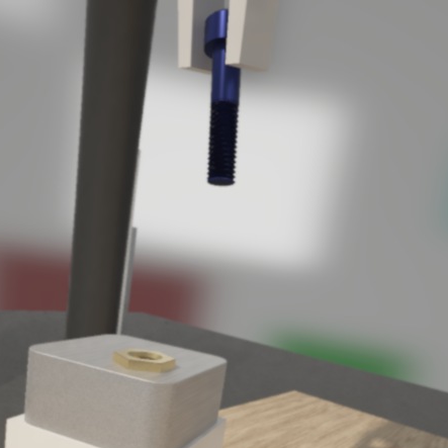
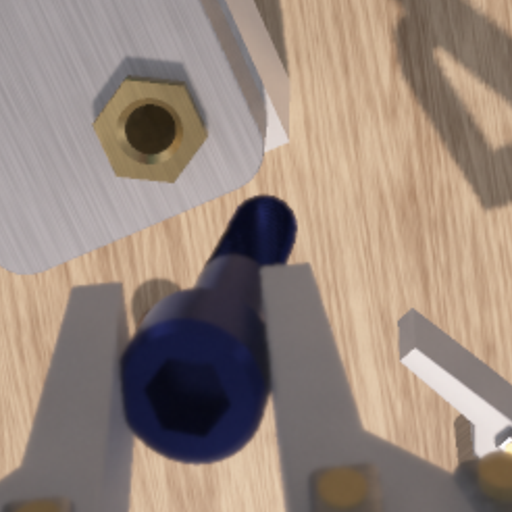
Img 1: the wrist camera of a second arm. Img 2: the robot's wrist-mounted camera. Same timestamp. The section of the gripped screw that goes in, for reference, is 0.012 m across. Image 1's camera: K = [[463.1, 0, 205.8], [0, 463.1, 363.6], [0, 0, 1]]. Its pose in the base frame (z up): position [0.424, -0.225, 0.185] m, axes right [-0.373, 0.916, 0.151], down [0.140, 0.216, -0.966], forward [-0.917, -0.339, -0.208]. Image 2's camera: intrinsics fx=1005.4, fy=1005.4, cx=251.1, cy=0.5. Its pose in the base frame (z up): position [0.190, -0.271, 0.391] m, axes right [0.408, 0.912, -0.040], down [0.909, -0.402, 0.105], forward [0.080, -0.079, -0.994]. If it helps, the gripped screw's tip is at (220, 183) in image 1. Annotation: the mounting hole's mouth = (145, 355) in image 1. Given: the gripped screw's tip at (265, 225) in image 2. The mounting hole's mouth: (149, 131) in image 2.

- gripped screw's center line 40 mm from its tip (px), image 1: (226, 76)
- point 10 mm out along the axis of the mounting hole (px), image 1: (147, 335)
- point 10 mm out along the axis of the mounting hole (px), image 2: (143, 140)
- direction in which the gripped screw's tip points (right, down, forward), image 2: [0.17, -0.12, 0.98]
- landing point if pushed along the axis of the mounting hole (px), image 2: (273, 123)
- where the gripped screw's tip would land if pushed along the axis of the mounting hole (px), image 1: (192, 372)
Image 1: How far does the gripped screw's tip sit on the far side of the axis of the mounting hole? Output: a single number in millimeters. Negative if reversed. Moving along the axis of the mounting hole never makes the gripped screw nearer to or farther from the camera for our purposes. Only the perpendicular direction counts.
-22.7
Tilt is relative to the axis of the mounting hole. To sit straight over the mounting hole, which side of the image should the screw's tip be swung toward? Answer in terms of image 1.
Left
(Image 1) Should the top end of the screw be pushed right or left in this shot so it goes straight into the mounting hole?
Right.
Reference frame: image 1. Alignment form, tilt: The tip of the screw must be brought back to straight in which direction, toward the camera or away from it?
The tip must be brought back 5° away from the camera.
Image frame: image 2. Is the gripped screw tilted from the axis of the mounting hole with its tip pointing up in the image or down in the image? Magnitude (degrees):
up, 1°
